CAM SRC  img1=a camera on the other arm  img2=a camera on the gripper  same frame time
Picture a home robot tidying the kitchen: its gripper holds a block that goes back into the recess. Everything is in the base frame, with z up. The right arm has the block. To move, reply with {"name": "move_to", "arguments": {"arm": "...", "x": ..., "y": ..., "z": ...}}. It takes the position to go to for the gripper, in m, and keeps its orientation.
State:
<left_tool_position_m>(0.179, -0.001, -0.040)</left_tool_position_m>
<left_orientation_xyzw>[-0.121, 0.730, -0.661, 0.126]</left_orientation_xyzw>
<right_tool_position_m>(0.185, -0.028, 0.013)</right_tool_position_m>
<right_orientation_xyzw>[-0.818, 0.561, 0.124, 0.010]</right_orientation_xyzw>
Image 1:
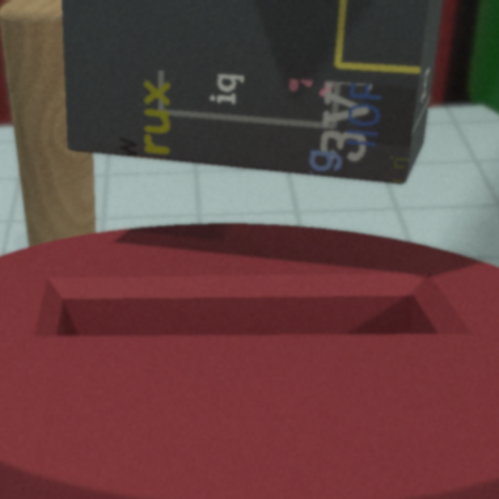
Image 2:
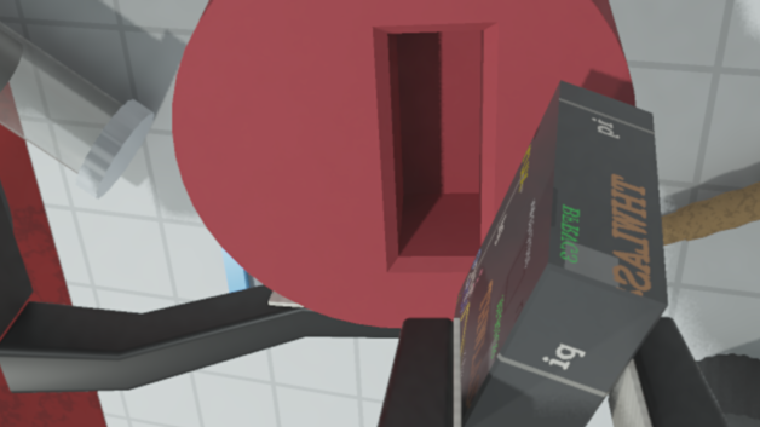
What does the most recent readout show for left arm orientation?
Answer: [-0.121, 0.730, -0.661, 0.126]

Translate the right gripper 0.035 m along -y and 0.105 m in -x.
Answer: {"name": "move_to", "arguments": {"arm": "right", "x": 0.080, "y": -0.063, "z": 0.013}}
